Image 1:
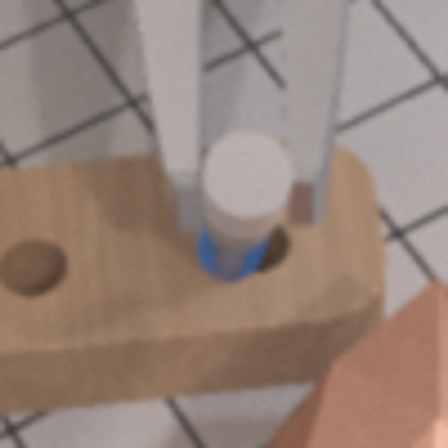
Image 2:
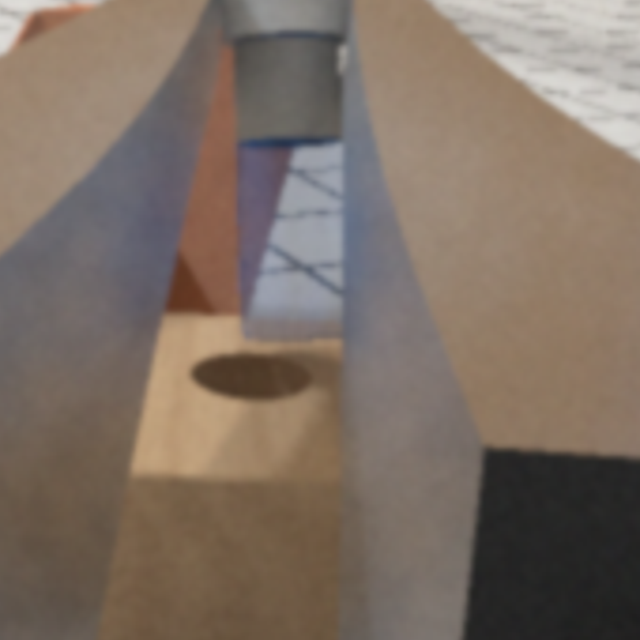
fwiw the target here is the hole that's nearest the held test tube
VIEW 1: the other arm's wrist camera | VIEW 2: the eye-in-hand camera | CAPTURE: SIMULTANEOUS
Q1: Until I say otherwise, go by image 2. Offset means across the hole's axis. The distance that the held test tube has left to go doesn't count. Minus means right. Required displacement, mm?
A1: 4.0 mm

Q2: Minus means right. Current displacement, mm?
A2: -4.0 mm

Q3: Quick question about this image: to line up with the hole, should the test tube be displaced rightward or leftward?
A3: It should be displaced leftward.

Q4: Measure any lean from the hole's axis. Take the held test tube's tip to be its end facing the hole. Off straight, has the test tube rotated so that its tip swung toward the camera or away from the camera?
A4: Toward the camera

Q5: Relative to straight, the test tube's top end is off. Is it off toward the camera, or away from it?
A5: away

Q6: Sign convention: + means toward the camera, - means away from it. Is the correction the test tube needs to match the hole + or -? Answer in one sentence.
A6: The correction is +.

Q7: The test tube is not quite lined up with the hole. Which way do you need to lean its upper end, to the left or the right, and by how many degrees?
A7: To the right, 5.7°
